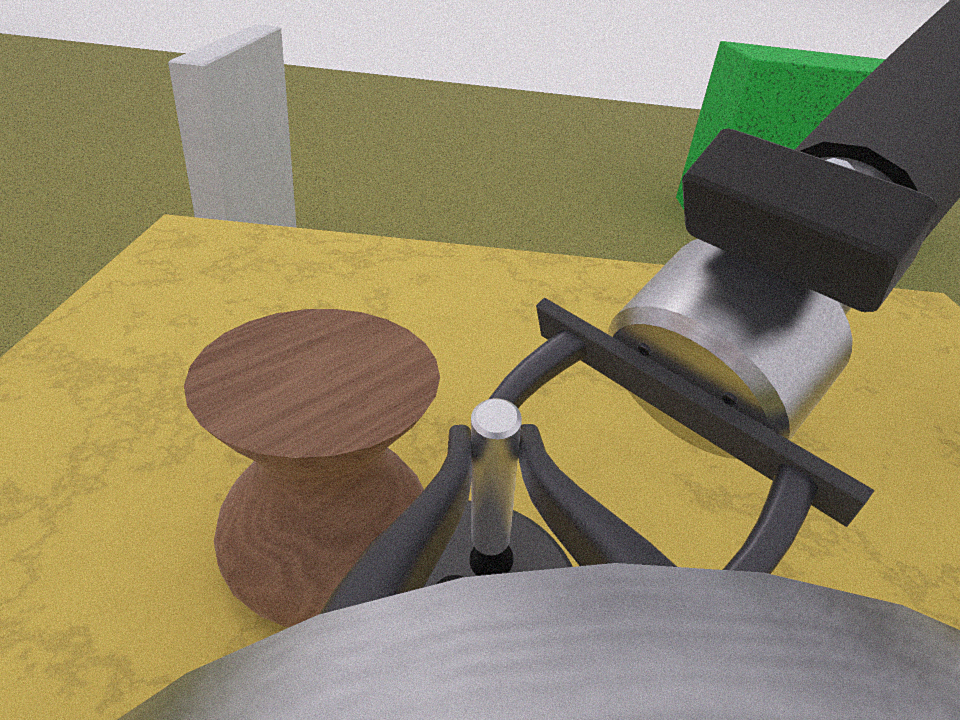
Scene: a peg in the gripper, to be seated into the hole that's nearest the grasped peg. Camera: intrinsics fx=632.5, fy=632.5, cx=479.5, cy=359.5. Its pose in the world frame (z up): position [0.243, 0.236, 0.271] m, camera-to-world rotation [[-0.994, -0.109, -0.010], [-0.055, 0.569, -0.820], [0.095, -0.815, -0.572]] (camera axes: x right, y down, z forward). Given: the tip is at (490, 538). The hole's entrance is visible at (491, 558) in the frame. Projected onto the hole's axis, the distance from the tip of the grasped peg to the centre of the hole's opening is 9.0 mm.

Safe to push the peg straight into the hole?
Not yet. Tilt the peg's rear end 5° to the left, pivoting on its tip. Shift the peg 0.7 mm to the left and 2.0 mm toward the viewer. Then slide it straight in.
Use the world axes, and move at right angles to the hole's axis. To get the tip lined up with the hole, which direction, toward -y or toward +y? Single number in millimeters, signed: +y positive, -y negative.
+2.0
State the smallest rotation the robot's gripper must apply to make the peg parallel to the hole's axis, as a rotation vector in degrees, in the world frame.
[-1, 5, -1]
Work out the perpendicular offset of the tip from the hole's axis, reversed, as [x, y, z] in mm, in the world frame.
[0.3, 2.0, -0.6]
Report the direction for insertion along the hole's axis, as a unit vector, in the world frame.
[-0.16, -0.25, -0.96]
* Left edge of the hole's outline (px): (469, 562)
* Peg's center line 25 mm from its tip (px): (492, 493)
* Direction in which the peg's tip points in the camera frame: [-0.01, 0.67, 0.75]
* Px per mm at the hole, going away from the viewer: 3.3
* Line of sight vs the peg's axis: 26°
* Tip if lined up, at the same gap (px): (489, 545)
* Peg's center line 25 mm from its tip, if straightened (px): (483, 494)
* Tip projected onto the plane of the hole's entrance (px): (492, 552)
